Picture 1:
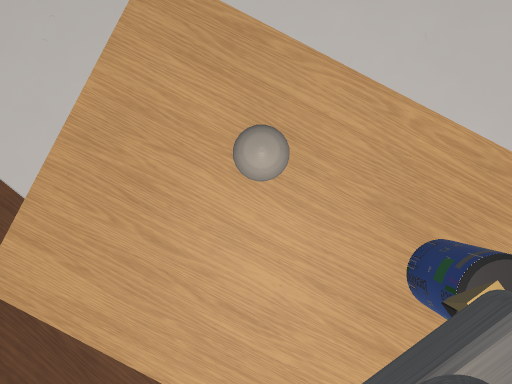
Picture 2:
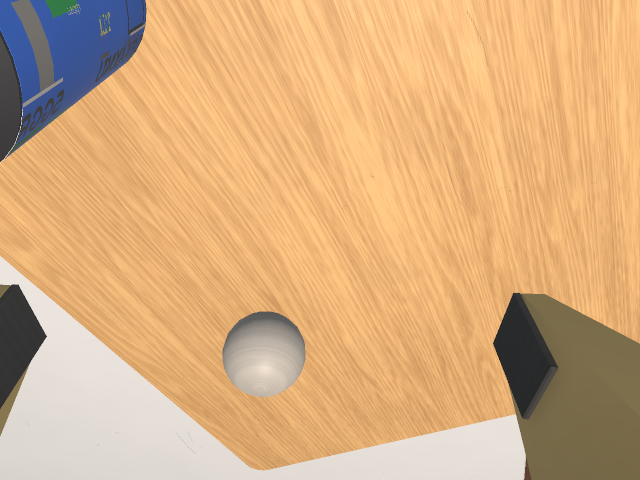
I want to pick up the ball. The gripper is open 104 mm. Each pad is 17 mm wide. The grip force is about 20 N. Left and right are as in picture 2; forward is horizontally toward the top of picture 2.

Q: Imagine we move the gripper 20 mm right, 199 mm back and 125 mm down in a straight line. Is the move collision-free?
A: No.
